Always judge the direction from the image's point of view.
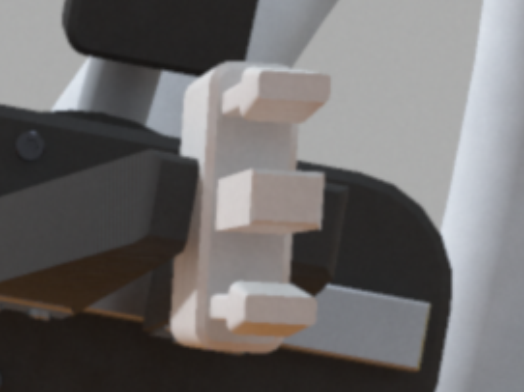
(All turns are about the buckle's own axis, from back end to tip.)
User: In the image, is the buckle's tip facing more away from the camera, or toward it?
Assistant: Toward

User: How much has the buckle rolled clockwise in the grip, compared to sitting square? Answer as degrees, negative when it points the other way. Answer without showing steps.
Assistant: -7

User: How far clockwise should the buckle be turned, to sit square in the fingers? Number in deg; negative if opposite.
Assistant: 7
